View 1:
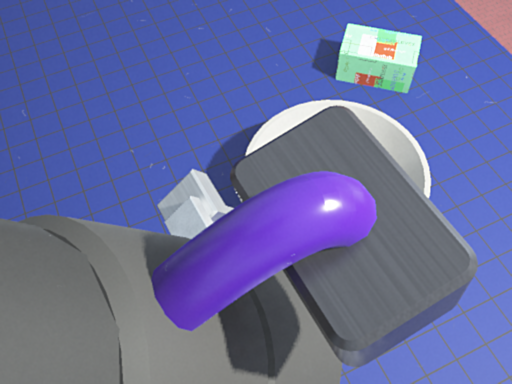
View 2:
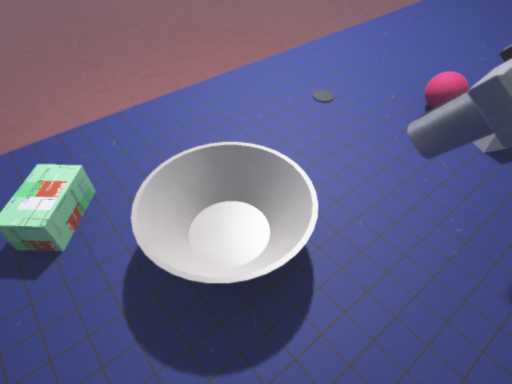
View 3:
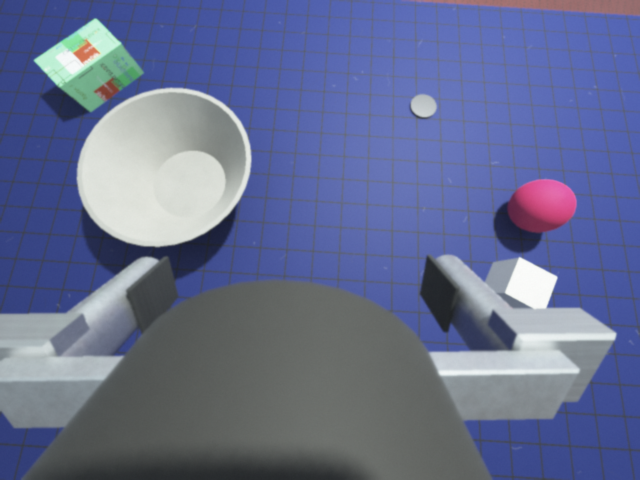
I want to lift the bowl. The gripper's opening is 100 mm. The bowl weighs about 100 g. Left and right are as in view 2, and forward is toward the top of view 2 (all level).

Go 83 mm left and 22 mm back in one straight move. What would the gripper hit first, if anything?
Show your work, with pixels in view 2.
Path of the gripper's tip: (473, 95) to (326, 119)
Height above the table: 119 mm to 119 mm
Nothing is in the way.
Answer: Nothing
